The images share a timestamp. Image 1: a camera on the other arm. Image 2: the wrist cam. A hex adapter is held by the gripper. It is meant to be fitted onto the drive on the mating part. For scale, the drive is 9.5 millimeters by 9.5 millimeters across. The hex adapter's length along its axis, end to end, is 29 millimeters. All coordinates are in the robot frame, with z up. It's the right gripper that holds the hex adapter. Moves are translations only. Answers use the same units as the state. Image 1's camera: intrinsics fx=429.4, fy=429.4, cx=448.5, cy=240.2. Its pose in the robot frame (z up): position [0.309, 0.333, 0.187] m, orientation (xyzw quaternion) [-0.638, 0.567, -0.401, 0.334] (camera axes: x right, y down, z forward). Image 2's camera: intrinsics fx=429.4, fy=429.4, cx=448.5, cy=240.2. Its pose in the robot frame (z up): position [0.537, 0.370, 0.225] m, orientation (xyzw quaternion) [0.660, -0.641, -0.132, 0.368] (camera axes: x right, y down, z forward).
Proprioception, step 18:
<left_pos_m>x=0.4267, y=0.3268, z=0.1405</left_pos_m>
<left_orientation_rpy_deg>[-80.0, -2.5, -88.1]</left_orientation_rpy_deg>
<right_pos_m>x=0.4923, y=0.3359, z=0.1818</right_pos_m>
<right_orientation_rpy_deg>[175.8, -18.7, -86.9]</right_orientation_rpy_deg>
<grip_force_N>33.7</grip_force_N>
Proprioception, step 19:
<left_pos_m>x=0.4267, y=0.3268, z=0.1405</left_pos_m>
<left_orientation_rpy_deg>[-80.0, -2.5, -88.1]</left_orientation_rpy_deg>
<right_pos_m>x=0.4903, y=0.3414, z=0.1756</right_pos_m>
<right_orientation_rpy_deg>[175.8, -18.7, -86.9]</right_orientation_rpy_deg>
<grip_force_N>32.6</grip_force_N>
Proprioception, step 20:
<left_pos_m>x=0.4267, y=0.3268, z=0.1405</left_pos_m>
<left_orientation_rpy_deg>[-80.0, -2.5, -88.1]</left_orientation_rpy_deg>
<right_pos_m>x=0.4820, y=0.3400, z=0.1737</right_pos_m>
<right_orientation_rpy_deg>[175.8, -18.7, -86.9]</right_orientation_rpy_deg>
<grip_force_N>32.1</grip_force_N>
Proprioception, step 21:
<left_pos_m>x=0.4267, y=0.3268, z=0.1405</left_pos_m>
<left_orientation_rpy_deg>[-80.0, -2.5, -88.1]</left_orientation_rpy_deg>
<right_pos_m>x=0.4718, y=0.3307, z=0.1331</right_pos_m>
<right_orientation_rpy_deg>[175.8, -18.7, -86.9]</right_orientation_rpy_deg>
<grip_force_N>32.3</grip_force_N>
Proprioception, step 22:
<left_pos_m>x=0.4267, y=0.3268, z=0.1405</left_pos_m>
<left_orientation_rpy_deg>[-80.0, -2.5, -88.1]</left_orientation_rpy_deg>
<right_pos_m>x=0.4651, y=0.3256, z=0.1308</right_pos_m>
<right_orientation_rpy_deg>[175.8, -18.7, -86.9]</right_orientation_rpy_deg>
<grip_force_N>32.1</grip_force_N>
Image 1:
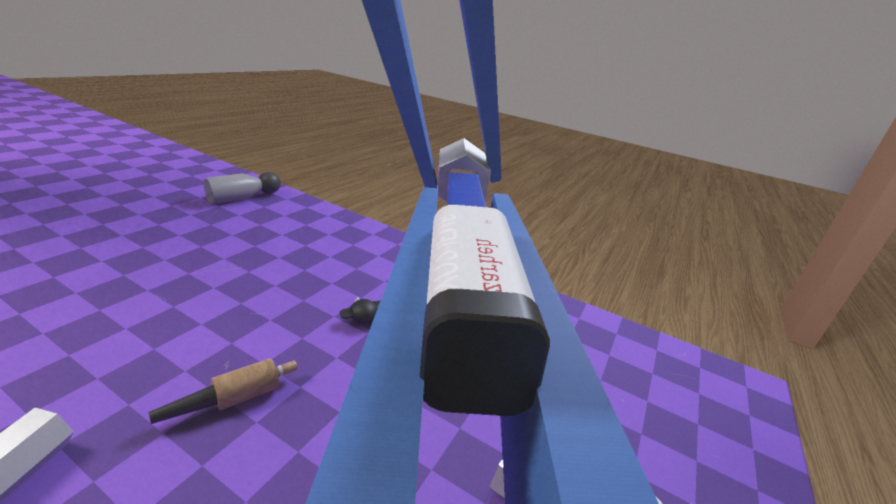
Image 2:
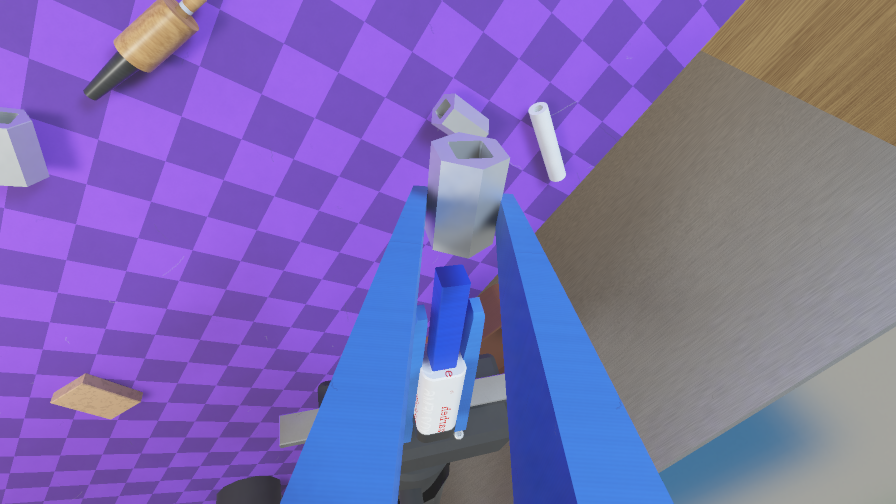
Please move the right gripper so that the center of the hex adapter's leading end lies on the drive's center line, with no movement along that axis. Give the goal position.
x=0.4652, y=0.3266, z=0.1333
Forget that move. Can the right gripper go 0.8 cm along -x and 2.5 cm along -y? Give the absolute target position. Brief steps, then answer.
Now at x=0.4651, y=0.3256, z=0.1308
Move by x=-0.0080, y=-0.0250, z=0.0000
x: 0.4651 - 0.0080 = 0.4571
y: 0.3256 - 0.0250 = 0.3006
z: 0.1308 + 0.0000 = 0.1308
So: x=0.4571, y=0.3006, z=0.1308
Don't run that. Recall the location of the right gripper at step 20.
x=0.4820, y=0.3400, z=0.1737
